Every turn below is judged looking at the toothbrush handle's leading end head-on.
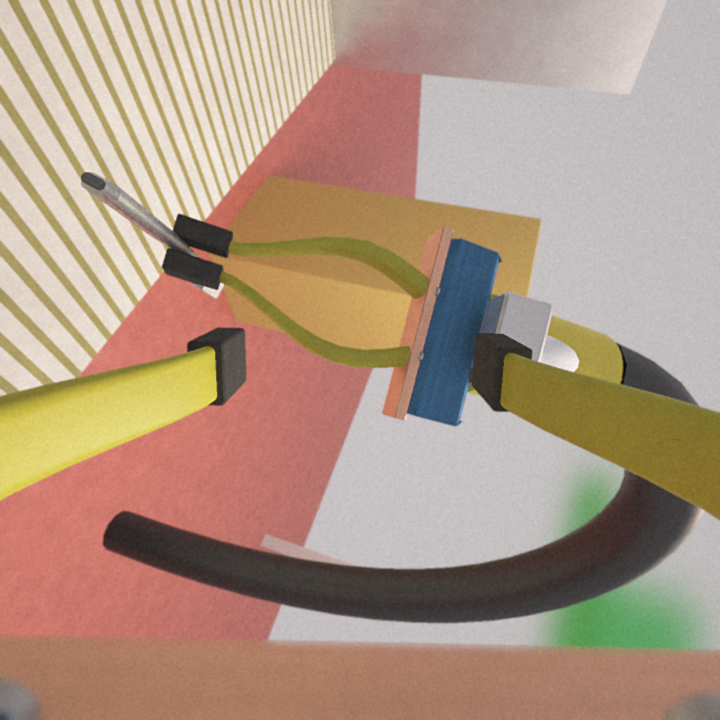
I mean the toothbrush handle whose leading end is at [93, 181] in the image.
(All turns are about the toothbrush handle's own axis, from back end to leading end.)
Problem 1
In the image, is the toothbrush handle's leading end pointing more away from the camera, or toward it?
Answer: Toward
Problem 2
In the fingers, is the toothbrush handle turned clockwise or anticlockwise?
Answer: Clockwise
